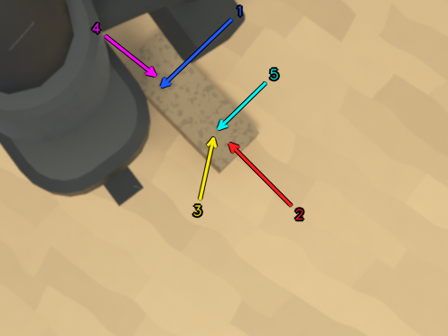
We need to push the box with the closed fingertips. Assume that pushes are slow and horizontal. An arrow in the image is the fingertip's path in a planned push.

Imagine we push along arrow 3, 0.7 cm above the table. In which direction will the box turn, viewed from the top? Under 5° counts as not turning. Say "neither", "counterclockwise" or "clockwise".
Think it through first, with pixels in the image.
The push goes from [200, 198] to [213, 138].
In the image, it goes mostly up.
The center of mass is at [188, 102].
The push's line passes right of the center of mass.
Pushing up, right of the center of mass, turns it counterclockwise.
Answer: counterclockwise
